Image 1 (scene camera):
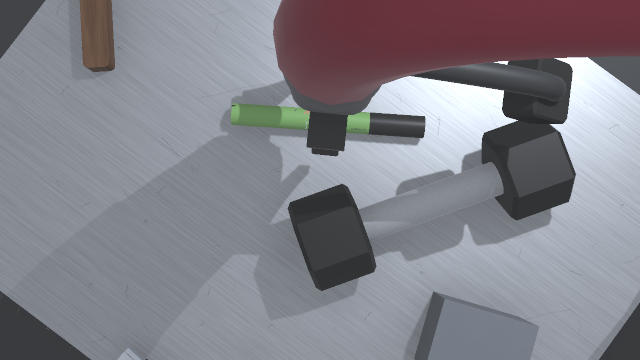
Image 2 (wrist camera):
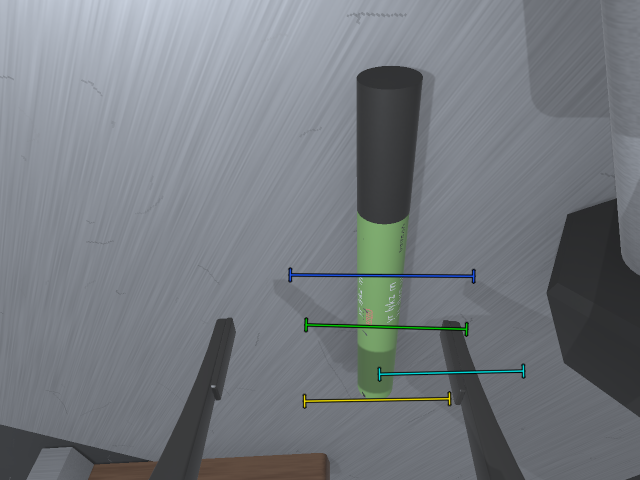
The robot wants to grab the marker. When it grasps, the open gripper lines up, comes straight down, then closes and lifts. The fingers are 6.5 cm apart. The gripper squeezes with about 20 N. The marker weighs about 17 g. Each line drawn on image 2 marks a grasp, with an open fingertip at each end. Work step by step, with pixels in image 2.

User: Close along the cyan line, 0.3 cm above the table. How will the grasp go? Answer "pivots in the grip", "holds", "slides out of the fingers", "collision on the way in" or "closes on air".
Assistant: Open fingertips: (379, 374) and (523, 371)
Way in: a finger hits the marker at (376, 395).
Answer: collision on the way in
